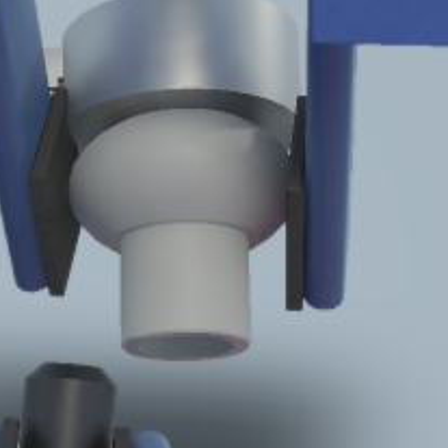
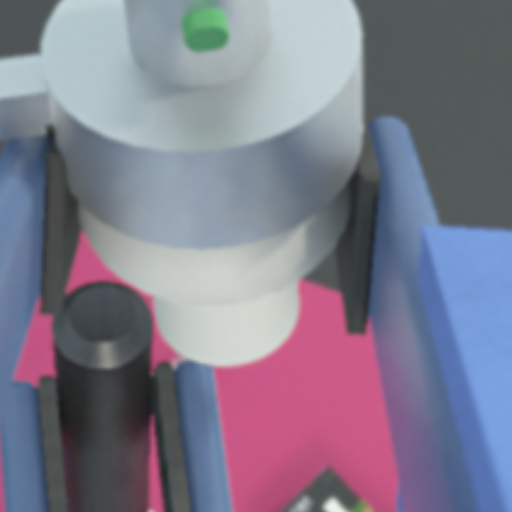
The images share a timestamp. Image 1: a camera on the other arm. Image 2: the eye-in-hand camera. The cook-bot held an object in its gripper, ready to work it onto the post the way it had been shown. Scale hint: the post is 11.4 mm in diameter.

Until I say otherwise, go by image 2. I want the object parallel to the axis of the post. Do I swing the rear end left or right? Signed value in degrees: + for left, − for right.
-6

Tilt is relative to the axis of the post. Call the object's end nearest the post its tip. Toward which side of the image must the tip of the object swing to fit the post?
Left

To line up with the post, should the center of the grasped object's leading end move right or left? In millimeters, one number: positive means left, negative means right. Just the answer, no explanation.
+13.7

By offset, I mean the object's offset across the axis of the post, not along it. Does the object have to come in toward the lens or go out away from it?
out

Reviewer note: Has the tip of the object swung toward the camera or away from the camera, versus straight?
The tip has swung 7° toward the camera.

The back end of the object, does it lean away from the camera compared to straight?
Yes

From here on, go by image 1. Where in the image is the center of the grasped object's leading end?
(186, 347)

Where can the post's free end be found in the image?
(72, 365)

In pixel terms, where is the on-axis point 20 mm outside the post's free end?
(86, 204)

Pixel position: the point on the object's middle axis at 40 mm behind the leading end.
(179, 39)

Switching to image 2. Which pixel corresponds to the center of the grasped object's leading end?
(227, 309)

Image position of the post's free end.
(102, 314)

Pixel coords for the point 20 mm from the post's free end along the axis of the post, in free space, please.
(100, 208)

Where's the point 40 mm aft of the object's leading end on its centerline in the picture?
(200, 33)

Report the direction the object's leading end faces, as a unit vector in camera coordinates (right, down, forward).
[0.07, 0.76, 0.64]

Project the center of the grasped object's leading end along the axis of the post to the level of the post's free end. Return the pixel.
(225, 324)

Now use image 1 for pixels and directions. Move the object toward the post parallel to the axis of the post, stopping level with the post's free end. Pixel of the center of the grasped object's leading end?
(184, 373)

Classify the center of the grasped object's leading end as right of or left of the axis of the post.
Right

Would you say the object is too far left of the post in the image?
No

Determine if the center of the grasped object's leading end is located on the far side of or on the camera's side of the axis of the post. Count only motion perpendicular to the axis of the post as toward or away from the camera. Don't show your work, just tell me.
Camera's side

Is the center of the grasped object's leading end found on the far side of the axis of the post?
No
